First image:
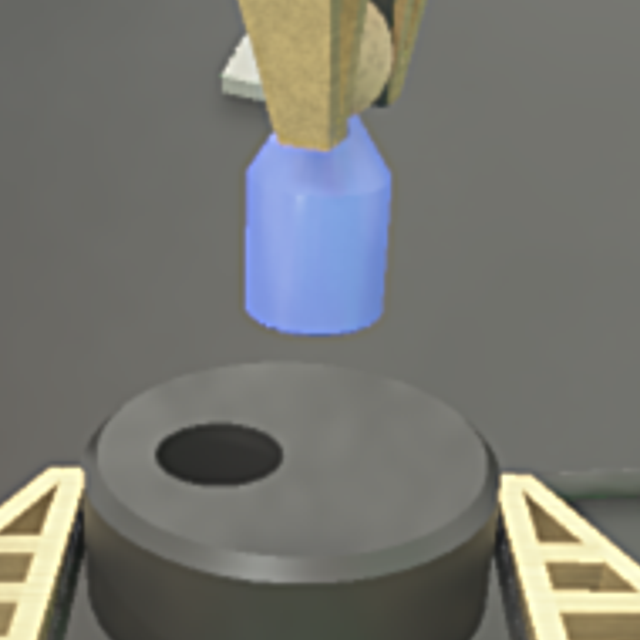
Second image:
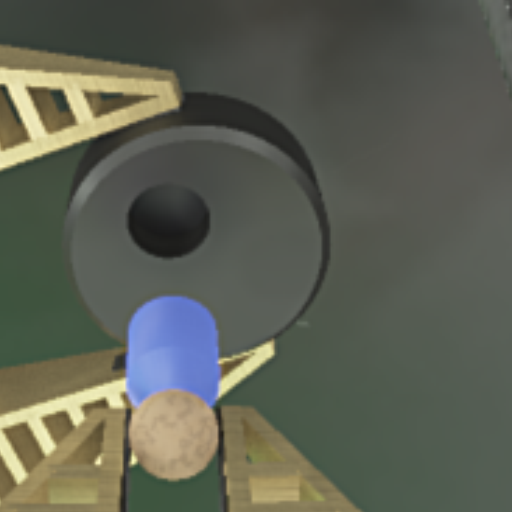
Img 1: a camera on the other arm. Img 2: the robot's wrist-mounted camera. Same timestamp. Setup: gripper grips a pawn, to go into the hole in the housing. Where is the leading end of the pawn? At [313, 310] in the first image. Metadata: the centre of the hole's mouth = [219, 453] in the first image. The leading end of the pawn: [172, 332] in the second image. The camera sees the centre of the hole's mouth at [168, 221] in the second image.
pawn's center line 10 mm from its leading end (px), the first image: [317, 212]
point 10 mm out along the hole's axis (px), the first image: [220, 369]
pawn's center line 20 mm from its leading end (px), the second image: [173, 412]
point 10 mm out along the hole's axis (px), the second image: [168, 251]
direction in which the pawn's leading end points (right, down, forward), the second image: [-0.01, -0.54, 0.84]
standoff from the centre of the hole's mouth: 0.0181 m
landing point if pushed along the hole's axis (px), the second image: [172, 273]
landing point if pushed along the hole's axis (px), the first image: [306, 469]
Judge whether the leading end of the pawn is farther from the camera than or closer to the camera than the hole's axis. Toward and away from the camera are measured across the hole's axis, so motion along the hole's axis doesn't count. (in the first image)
closer
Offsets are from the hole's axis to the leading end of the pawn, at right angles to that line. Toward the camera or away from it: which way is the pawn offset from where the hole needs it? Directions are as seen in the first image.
Toward
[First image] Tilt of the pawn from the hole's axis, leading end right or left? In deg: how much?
0.0°
